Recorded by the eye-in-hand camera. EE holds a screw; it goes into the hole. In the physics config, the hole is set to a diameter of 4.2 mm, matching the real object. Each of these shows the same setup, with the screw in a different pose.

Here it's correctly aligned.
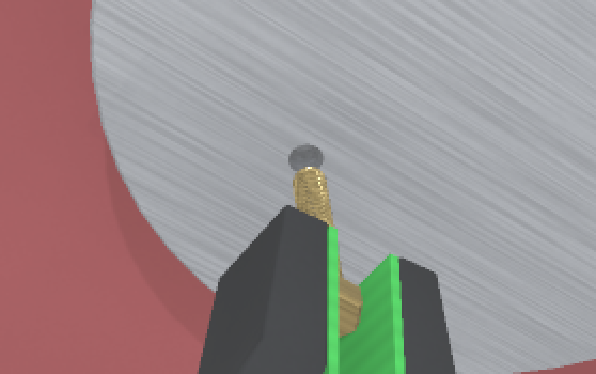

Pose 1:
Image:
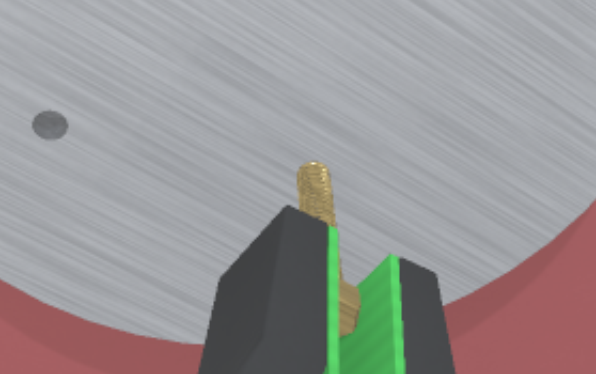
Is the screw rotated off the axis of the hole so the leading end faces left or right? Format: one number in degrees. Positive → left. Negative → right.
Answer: -1.5

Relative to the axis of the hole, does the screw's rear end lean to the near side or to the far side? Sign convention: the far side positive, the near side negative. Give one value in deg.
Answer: 2.5

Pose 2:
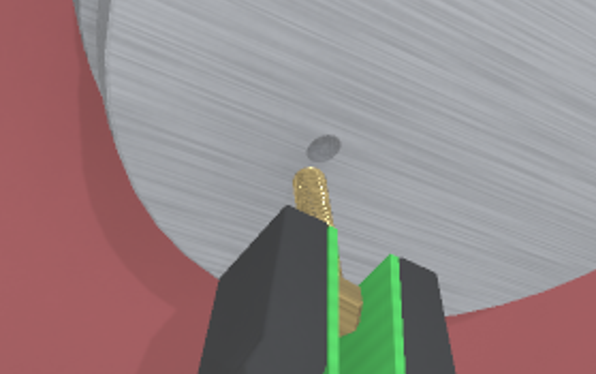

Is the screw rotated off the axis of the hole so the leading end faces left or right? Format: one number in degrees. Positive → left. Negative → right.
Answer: -9.7

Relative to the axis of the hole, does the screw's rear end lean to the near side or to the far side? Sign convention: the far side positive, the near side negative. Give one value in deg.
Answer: -12.7

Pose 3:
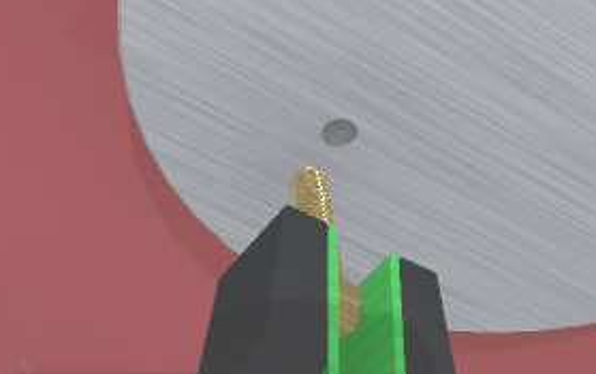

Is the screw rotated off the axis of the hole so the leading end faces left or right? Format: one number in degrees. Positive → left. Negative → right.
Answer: 1.1

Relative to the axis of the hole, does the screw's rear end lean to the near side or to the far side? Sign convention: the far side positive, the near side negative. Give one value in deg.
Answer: -7.5
